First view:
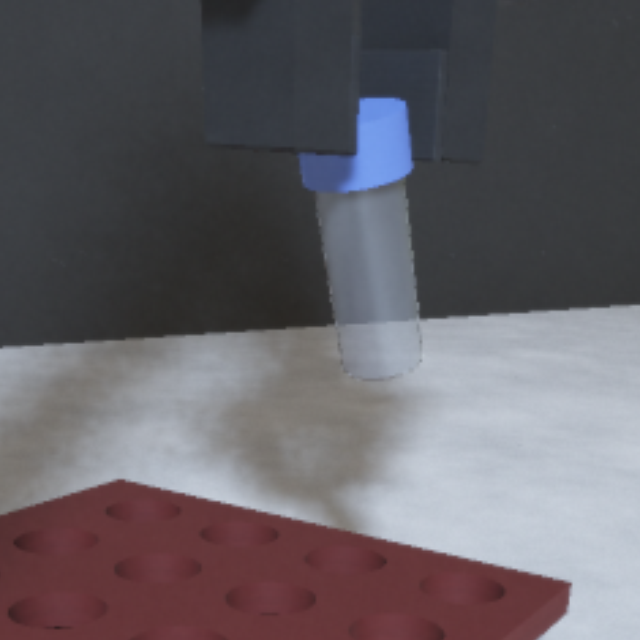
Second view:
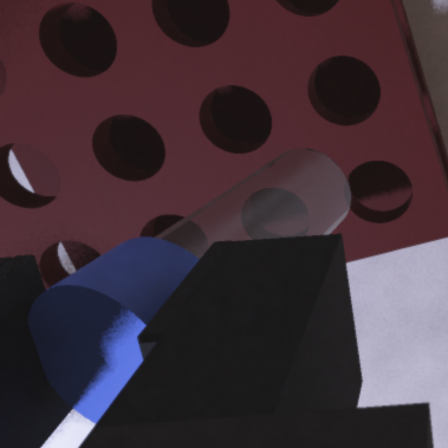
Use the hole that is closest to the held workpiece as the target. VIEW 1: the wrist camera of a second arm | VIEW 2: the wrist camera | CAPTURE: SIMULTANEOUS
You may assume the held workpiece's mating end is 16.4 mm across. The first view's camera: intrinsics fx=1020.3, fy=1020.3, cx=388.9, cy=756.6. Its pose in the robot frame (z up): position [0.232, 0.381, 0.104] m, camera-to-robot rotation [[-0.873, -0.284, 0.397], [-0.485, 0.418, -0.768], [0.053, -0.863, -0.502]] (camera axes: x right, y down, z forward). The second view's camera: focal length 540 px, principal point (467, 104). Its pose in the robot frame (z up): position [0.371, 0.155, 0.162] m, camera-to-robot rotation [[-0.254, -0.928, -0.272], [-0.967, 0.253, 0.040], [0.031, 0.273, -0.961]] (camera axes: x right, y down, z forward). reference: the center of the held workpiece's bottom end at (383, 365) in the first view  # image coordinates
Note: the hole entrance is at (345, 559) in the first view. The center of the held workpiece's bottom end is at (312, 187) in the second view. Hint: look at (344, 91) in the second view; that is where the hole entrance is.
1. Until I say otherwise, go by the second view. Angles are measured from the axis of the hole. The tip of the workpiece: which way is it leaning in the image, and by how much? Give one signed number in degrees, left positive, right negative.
-17°
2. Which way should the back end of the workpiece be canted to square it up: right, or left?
It should be canted right.
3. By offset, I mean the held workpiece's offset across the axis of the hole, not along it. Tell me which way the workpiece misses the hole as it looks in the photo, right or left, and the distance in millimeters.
Right, 1.7 millimeters
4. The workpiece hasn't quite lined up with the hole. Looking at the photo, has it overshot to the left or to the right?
It has overshot to the right.
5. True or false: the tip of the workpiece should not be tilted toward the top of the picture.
True
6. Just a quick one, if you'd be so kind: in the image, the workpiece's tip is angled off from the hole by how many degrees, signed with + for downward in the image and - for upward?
-2°
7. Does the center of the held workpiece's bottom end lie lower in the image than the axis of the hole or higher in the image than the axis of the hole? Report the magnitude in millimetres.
7.3 mm lower
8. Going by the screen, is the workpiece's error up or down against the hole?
The error is down on the screen.
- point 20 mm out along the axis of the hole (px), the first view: (348, 470)
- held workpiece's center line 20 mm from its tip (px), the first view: (369, 261)
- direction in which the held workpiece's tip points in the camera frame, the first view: [0.13, 0.72, 0.68]
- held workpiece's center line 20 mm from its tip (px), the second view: (243, 245)
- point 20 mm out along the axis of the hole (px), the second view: (327, 114)
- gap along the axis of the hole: 42.4 mm
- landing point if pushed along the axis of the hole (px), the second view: (352, 118)
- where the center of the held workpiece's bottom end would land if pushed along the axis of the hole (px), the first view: (373, 566)
